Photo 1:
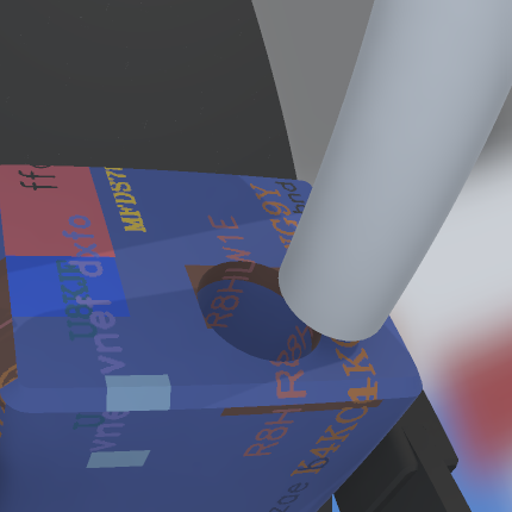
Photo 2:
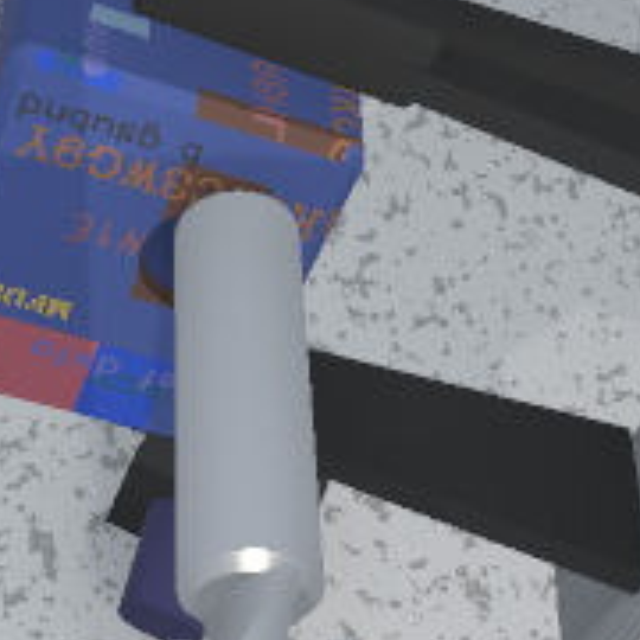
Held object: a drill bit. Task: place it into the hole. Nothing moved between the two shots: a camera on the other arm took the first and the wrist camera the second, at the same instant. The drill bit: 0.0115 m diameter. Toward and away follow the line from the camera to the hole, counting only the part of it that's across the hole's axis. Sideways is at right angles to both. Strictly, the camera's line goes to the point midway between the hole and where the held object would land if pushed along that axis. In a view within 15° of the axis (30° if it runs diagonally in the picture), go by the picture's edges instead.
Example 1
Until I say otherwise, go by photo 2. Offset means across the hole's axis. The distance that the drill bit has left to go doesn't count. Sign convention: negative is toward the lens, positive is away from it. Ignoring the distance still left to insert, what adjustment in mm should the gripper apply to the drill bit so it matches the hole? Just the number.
6

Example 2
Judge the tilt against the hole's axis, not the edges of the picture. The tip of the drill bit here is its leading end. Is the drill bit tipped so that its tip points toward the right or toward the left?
Its tip points toward the left.

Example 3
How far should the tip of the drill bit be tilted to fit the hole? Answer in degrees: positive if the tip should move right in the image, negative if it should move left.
+2°

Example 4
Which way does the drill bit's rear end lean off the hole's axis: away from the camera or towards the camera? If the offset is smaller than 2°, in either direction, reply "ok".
Away

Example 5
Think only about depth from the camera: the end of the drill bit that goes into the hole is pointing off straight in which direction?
Toward the camera

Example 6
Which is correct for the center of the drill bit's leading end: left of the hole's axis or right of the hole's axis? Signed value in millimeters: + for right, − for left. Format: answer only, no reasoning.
+3

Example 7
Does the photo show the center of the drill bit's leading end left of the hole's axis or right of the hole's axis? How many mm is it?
Right, 3 mm
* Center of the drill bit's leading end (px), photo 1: (329, 300)
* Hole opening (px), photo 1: (261, 307)
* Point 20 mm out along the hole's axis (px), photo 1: (338, 126)
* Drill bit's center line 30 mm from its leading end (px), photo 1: (453, 14)
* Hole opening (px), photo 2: (205, 264)
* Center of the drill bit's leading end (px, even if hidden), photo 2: (236, 228)
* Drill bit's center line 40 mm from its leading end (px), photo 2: (251, 591)
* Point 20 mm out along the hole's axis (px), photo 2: (200, 413)
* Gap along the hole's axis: 2 mm
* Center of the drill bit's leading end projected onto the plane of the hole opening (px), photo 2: (237, 215)
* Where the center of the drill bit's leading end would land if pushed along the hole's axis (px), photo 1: (321, 314)
